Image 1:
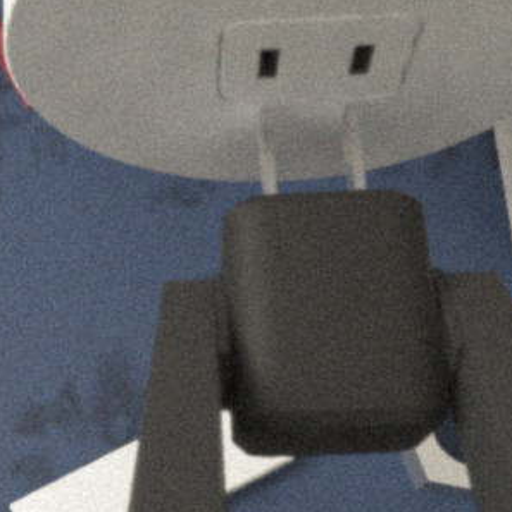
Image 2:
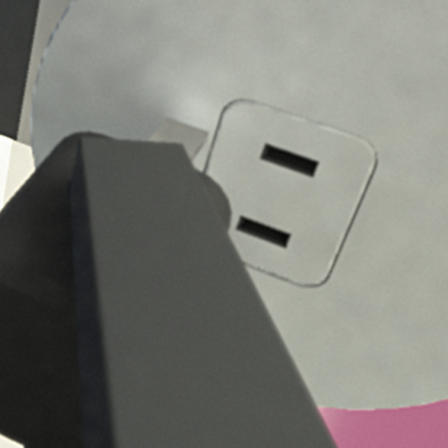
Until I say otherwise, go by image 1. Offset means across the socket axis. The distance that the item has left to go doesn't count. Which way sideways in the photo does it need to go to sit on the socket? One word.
right
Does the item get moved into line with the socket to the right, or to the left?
right
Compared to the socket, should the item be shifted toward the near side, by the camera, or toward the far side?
Toward the near side, 14.3 mm.
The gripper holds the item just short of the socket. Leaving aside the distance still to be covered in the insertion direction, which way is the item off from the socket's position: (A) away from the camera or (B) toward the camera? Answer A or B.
A
